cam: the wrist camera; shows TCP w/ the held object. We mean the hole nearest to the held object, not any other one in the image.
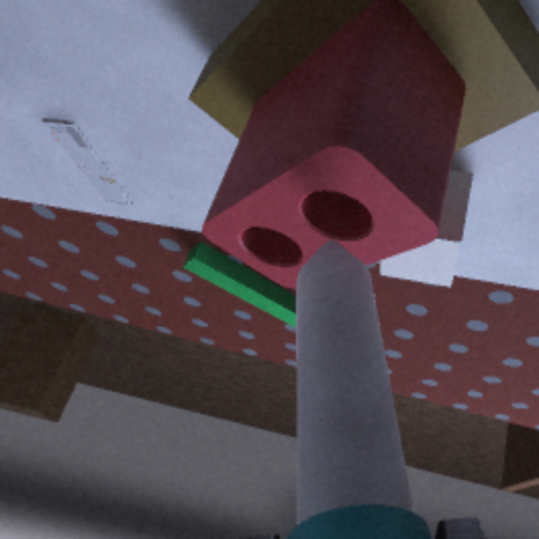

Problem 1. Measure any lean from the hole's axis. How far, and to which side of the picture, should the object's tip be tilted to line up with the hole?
11.6° to the right

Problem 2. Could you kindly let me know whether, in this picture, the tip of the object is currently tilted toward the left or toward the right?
The tip is tilted toward the left.

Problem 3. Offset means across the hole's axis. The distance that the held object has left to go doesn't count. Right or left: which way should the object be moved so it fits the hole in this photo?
left

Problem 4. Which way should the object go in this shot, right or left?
It should go left.

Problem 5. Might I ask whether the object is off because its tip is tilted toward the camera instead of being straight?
No

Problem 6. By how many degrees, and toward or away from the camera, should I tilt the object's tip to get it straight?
26.7 degrees, toward the camera.

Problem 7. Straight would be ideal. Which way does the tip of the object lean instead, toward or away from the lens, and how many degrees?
Away from the lens, 26.7°
